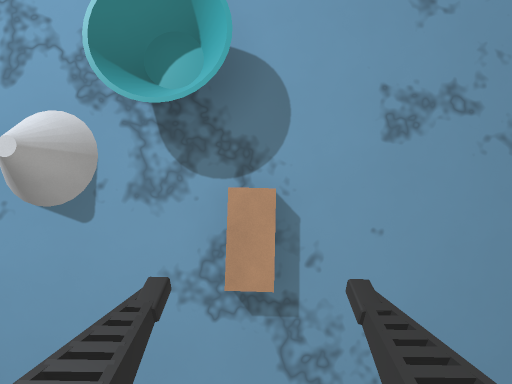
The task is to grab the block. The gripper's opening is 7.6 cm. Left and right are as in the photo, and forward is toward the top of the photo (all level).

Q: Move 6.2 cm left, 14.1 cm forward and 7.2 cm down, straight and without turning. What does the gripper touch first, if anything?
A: The bowl

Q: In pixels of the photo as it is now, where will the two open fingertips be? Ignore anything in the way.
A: (127, 66) and (227, 66)

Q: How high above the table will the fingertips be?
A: 0.9 cm

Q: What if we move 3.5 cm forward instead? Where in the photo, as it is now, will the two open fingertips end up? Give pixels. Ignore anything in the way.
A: (173, 202) and (343, 203)

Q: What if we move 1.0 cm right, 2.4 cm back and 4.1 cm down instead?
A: (211, 305) and (341, 307)

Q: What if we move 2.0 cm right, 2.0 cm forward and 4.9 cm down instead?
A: (230, 229) and (350, 230)

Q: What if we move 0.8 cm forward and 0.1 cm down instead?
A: (172, 264) and (344, 266)
